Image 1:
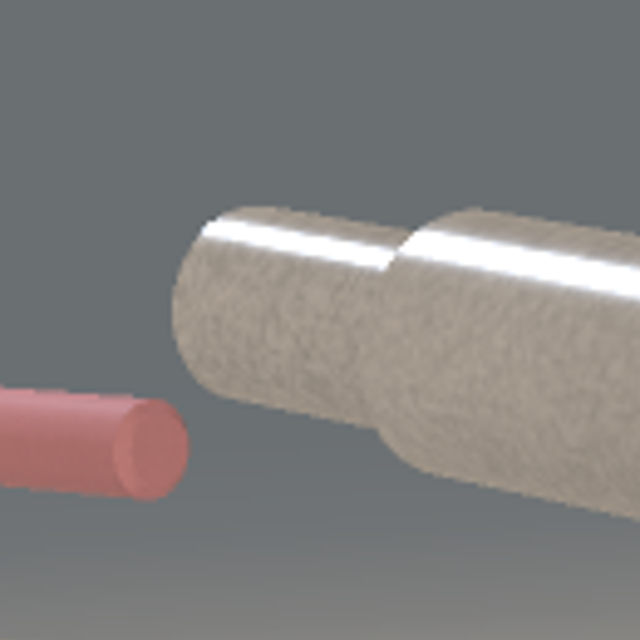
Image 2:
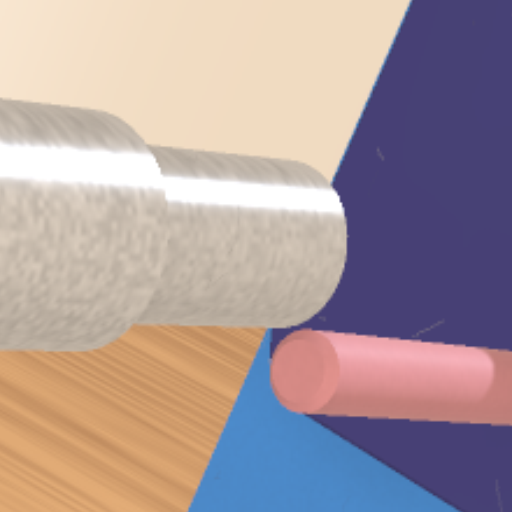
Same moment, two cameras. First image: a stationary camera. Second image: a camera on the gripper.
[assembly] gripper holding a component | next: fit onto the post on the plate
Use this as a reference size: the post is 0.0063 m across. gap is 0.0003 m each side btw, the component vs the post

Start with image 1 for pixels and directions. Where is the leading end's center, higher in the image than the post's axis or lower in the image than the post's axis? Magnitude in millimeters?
Higher, 9 mm
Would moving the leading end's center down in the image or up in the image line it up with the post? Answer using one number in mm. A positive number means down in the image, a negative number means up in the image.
9
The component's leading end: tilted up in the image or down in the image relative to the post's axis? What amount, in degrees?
Up, 5°
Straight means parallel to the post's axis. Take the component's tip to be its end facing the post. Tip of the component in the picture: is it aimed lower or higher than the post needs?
higher
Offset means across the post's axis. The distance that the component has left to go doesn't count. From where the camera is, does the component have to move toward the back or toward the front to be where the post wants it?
back
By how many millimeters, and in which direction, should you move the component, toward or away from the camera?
1 mm away from the camera
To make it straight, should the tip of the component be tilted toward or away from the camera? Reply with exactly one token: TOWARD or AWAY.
TOWARD
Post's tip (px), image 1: [159, 450]
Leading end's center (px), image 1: [245, 302]
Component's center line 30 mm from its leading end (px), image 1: [573, 364]
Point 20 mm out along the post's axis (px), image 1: [378, 469]
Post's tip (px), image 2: [298, 371]
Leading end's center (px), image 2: [283, 244]
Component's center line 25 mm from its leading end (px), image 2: [27, 227]
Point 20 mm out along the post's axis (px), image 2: [130, 357]
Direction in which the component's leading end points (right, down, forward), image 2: [0.72, -0.02, 0.69]
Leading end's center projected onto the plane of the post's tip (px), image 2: [350, 254]
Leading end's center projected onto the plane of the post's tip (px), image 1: [153, 296]
